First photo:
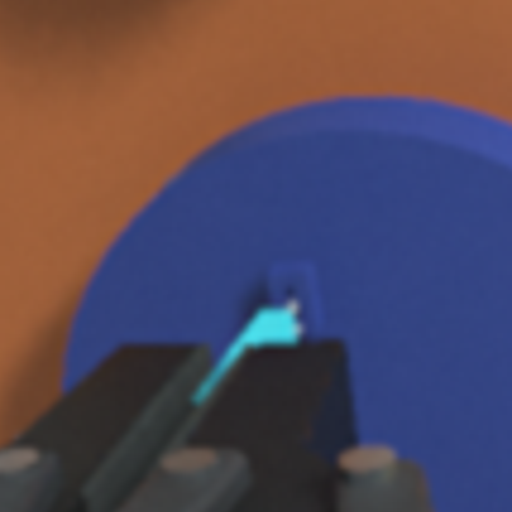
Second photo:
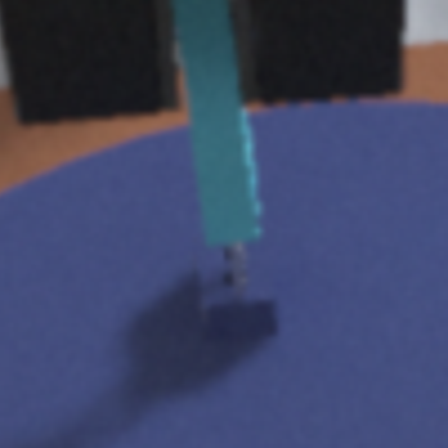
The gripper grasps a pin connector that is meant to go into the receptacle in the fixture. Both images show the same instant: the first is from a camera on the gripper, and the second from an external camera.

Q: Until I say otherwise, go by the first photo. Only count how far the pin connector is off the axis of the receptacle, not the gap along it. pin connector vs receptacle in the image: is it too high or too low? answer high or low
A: low
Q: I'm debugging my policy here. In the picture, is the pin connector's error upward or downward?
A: Downward
